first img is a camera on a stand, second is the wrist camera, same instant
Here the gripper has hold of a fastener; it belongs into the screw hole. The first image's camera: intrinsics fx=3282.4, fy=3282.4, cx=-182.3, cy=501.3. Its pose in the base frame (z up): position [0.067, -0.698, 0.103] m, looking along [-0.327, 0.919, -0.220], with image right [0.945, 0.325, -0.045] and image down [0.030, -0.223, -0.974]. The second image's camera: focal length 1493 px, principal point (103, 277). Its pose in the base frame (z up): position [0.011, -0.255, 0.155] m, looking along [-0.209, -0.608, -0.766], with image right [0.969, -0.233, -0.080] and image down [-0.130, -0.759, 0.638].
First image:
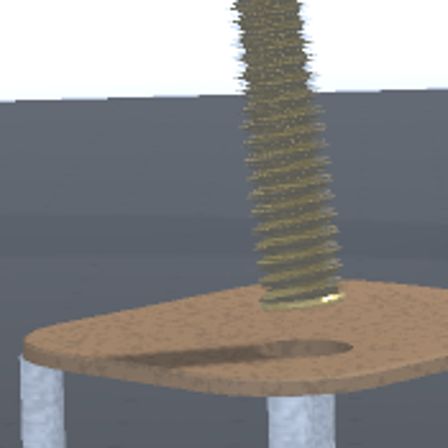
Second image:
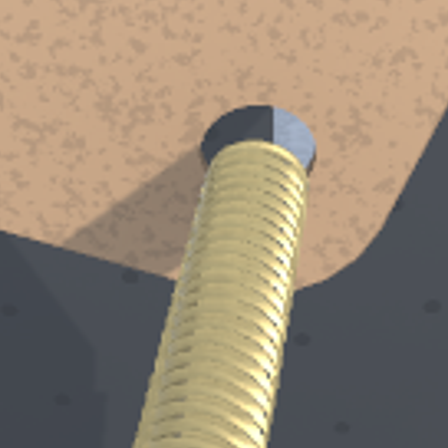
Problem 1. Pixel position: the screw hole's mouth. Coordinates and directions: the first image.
(303, 348)
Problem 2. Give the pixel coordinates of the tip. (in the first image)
(303, 305)
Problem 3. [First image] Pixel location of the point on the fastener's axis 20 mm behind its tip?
(282, 127)
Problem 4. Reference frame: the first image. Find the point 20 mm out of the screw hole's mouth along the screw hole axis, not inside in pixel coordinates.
(300, 171)
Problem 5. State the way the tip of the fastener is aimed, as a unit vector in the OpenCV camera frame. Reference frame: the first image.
[0.14, 0.98, 0.14]
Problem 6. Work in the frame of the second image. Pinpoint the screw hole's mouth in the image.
(257, 153)
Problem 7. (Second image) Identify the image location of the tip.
(258, 181)
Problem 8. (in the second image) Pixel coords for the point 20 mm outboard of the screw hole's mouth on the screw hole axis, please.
(257, 287)
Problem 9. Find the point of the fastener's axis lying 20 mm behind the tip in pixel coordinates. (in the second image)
(228, 316)
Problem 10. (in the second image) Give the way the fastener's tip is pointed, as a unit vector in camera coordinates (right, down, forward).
[0.20, -0.61, 0.77]
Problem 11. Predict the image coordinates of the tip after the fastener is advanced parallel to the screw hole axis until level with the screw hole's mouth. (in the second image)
(258, 151)
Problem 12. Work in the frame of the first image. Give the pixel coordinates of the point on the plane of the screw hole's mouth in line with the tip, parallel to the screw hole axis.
(304, 347)
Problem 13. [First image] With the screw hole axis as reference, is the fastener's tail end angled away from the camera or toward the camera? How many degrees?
4 degrees away
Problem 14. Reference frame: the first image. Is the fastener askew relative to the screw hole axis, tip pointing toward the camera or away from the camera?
toward
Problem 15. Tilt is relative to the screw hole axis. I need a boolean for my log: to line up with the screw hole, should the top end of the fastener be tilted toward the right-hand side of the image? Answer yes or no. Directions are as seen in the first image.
yes
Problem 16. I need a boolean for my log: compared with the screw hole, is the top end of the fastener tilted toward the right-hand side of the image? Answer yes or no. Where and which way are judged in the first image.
no
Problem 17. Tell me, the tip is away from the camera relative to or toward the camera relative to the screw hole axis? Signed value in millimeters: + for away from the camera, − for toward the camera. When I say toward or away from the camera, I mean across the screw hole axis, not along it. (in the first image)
0
